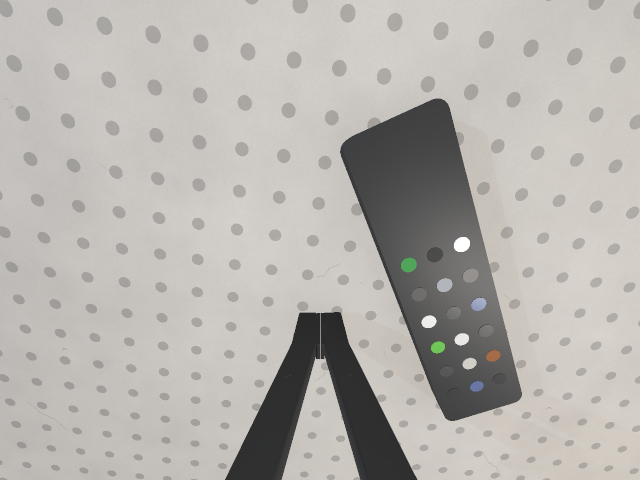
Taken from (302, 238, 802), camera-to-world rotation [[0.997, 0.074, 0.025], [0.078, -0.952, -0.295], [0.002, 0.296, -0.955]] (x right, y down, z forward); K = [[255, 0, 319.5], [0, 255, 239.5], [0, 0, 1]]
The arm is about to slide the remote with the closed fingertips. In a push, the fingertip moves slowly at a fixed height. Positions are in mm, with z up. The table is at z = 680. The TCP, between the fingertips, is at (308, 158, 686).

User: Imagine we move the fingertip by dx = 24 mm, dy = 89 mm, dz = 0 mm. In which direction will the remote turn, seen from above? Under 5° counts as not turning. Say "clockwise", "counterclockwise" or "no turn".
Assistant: clockwise

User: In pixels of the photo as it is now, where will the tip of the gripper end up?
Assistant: (393, 142)

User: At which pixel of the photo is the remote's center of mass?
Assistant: (438, 283)

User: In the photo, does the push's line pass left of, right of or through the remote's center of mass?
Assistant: Left of it

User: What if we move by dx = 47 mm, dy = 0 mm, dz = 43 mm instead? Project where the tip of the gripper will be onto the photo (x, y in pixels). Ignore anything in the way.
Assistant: (447, 398)

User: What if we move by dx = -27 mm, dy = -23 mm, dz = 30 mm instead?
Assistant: (254, 402)
